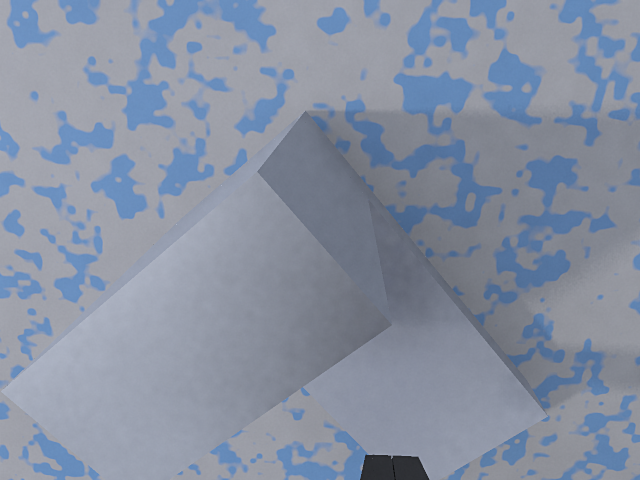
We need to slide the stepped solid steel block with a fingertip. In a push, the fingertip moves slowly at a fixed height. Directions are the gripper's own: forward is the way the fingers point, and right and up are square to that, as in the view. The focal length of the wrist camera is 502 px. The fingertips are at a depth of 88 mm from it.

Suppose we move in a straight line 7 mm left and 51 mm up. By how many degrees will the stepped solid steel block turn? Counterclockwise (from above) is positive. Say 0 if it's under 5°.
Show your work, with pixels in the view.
The push goes from [390, 475] to [364, 188].
In the view, it goes mostly up.
The center of mass is at [315, 299]. Projected to the push's height, it's at [309, 357].
The push's line passes right of the center of mass.
Pushing up, right of the center of mass, turns it counterclockwise.
Answer: 16
